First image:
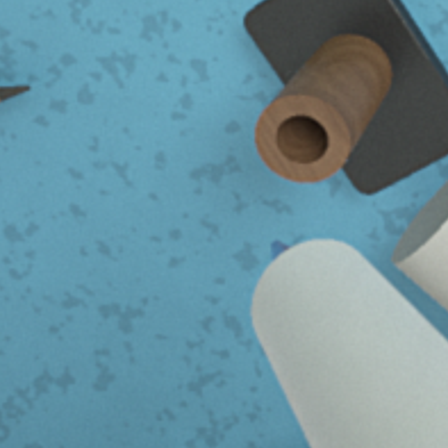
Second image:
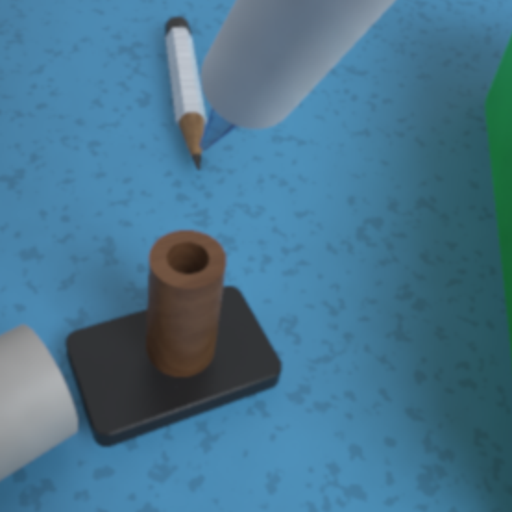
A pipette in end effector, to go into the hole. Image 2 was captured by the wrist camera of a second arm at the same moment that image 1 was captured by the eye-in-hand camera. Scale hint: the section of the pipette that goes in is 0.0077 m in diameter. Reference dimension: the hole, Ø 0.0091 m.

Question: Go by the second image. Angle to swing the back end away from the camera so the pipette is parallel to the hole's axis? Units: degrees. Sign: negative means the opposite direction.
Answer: 30
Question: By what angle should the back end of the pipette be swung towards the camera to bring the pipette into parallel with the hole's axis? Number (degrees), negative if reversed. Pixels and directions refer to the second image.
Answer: -30
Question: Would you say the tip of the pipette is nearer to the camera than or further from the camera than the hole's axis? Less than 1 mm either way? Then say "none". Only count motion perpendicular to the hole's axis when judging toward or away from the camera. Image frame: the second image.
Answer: nearer
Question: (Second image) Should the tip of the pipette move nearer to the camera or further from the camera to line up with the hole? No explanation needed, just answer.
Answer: further
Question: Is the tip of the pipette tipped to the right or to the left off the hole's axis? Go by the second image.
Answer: left
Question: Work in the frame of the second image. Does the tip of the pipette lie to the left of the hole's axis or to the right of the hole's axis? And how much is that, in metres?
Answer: right, 0.0012 m
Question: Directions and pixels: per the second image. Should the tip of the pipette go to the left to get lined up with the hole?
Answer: yes
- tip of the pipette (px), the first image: (276, 245)
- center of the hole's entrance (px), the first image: (302, 139)
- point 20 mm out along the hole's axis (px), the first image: (260, 195)
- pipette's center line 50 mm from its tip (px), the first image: (370, 377)
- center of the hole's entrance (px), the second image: (187, 257)
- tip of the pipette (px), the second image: (204, 145)
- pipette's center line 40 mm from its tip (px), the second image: (287, 29)
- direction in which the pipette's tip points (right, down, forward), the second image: [-0.27, 0.31, 0.91]
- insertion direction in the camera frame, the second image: [-0.09, 0.76, 0.65]
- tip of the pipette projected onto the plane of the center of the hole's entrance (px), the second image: (190, 289)
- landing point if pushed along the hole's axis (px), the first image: (350, 130)
